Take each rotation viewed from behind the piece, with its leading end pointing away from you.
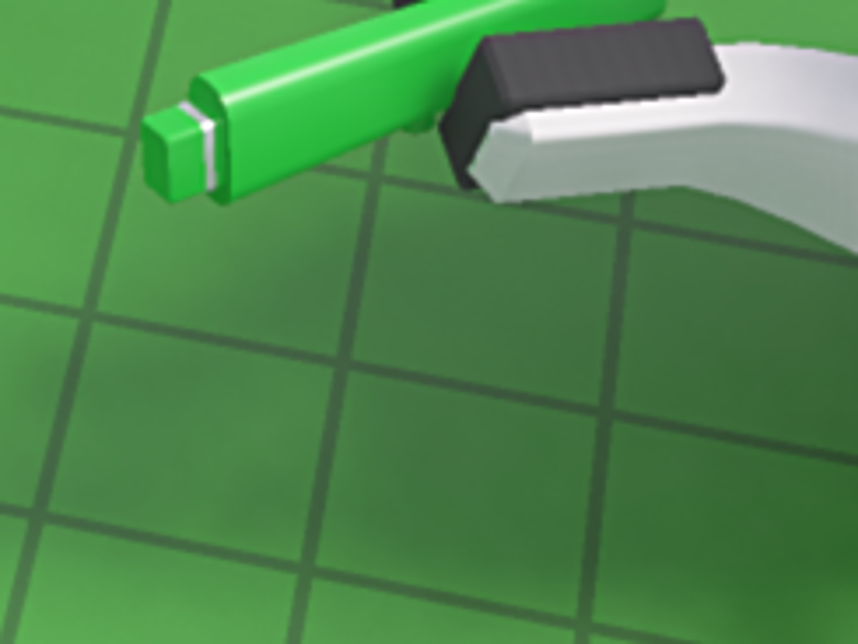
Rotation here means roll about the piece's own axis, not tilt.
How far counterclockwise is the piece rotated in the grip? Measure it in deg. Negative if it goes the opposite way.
-24
